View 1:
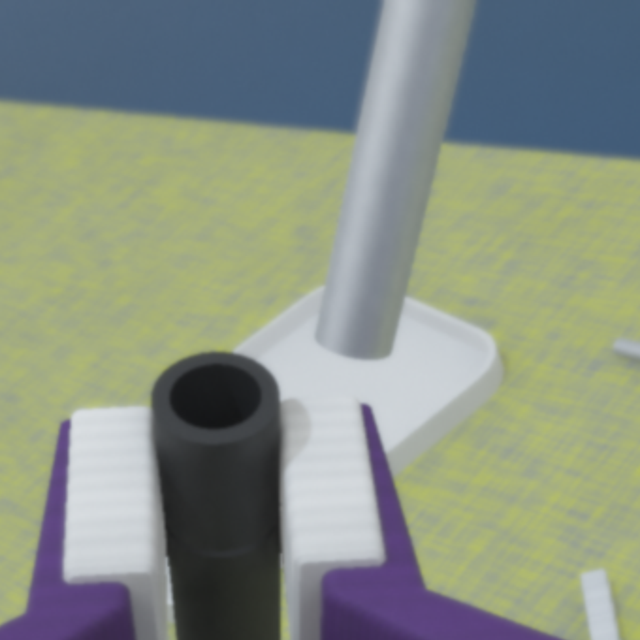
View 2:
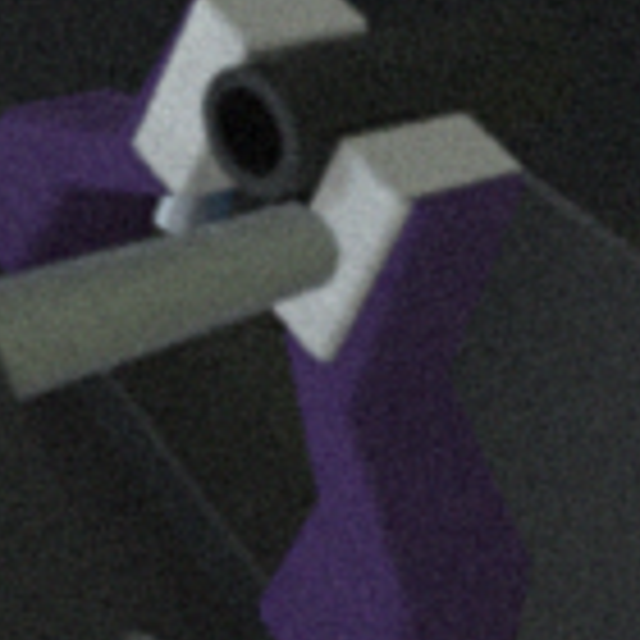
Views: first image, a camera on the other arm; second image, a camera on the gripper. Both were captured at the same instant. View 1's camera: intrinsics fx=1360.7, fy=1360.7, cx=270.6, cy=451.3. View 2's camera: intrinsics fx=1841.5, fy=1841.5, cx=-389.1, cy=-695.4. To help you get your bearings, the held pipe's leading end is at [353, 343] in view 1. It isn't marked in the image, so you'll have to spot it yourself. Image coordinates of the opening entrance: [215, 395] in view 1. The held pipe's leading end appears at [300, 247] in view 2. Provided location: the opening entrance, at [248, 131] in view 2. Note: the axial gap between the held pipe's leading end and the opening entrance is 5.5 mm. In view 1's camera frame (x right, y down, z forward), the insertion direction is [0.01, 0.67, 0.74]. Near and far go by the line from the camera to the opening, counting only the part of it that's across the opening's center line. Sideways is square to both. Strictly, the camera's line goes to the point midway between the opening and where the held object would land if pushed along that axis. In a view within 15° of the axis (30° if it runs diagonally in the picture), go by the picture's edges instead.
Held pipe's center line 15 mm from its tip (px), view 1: [391, 172]
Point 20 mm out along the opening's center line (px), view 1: [205, 213]
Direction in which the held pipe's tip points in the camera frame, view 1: [-0.18, 0.87, 0.45]
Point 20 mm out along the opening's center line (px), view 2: [88, 171]
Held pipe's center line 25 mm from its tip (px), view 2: [181, 284]
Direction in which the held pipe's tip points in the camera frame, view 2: [0.64, 0.26, 0.72]
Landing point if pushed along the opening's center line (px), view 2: [343, 234]
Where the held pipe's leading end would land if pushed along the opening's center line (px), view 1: [351, 389]

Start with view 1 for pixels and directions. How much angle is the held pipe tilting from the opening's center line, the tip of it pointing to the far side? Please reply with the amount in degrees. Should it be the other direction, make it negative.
-21

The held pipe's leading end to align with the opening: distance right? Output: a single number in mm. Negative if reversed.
-11.9

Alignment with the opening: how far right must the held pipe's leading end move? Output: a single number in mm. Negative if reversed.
-11.9

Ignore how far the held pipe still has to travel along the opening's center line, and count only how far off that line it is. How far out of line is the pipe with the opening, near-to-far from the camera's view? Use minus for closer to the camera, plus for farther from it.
+0.8 mm

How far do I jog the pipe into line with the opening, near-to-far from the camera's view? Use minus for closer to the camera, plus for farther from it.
-0.8 mm

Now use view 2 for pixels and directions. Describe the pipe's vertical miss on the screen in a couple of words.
Too far down

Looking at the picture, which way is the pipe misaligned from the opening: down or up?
Down

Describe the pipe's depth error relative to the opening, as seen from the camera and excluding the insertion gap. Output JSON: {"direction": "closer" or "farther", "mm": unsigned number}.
{"direction": "closer", "mm": 6.6}

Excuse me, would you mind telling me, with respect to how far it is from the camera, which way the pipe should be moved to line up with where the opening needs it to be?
Farther from the camera
